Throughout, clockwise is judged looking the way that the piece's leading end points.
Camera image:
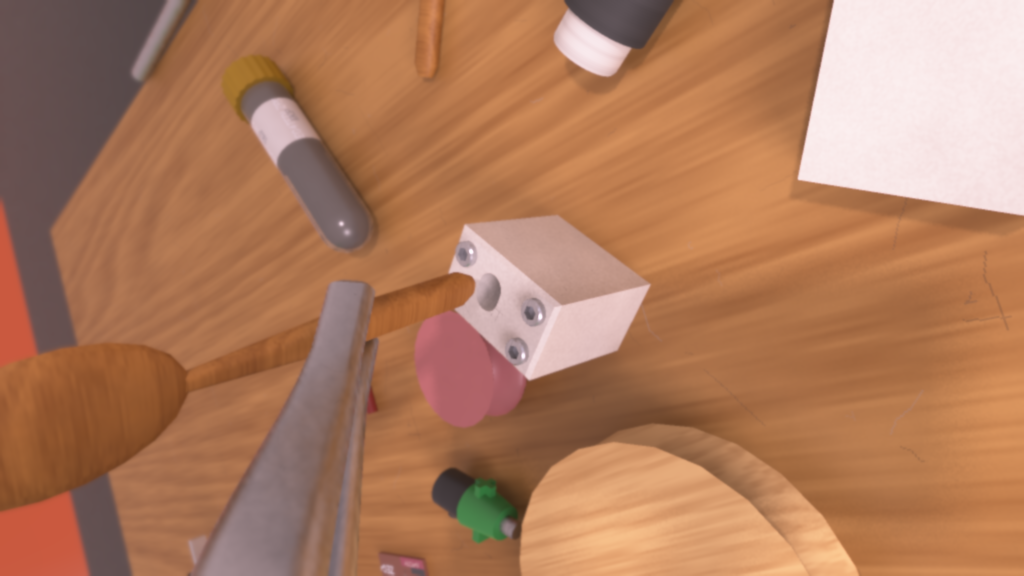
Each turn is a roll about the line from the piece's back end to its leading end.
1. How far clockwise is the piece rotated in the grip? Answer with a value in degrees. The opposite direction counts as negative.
-10

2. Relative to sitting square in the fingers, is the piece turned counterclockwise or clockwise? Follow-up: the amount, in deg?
10° counterclockwise
